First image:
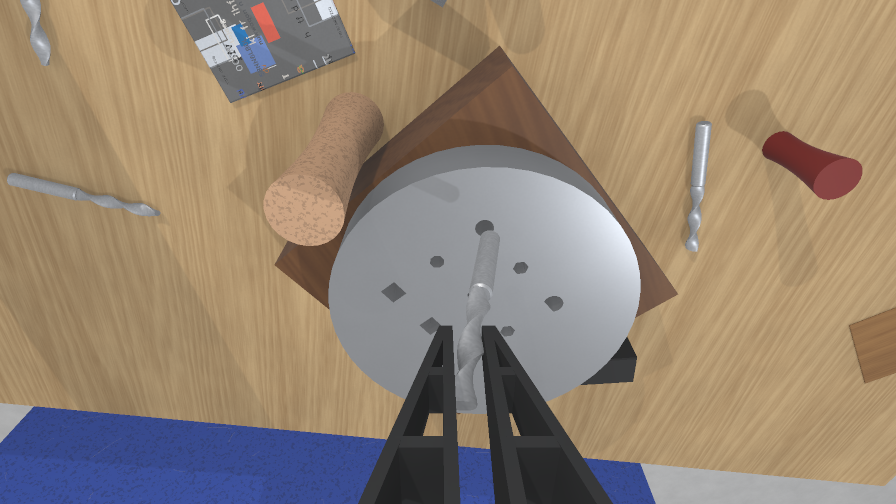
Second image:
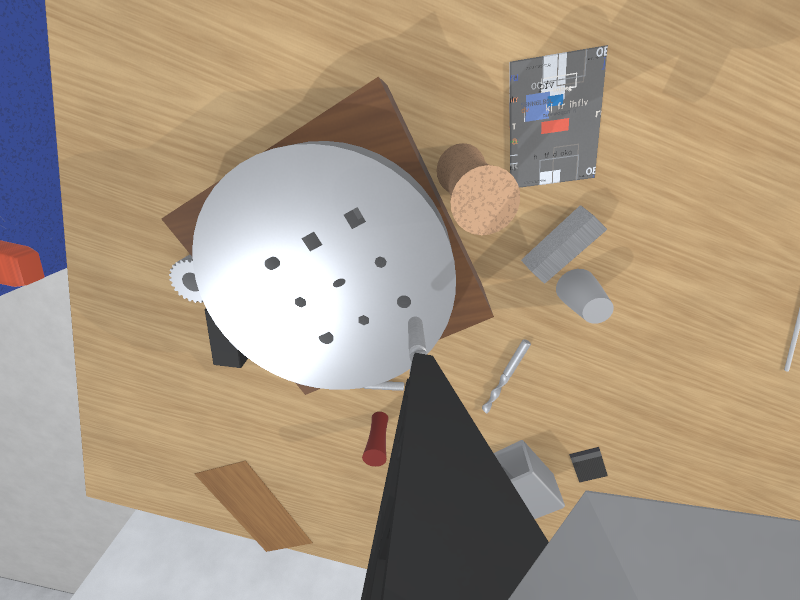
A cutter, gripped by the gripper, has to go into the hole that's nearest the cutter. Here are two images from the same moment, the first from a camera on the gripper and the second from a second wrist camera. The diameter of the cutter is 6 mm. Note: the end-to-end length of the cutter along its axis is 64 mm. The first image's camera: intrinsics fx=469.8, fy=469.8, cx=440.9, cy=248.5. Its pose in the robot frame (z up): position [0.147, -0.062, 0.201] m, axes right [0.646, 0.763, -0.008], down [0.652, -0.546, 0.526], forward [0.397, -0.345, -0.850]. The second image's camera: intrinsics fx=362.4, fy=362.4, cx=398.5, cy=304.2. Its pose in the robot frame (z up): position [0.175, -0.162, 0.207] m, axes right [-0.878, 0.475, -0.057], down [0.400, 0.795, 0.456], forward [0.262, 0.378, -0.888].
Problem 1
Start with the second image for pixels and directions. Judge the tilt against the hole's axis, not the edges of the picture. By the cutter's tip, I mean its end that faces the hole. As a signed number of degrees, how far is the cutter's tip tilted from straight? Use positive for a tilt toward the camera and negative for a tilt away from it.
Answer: -9.3°
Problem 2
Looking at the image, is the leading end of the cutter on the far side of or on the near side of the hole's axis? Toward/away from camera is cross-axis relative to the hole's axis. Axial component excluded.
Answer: far side
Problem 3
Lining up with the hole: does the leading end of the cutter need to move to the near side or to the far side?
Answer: near side
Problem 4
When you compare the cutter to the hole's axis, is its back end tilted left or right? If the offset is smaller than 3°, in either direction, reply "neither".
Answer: neither
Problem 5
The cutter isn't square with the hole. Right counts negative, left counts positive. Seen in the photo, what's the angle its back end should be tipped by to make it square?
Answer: 2.1°
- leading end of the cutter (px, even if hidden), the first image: (490, 238)
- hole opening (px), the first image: (484, 228)
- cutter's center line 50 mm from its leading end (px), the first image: (470, 353)
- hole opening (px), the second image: (403, 301)
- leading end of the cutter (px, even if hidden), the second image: (415, 322)
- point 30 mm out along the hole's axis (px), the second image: (400, 338)
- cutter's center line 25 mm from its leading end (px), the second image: (417, 348)
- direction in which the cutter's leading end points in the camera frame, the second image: [0.01, -0.31, 0.95]
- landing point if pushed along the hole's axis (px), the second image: (415, 305)
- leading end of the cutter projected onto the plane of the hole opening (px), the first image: (486, 213)
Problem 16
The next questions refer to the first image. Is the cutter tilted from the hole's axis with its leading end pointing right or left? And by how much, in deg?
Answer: right, 9.2°
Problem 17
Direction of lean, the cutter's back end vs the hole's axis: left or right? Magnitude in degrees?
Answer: left, 9.2°
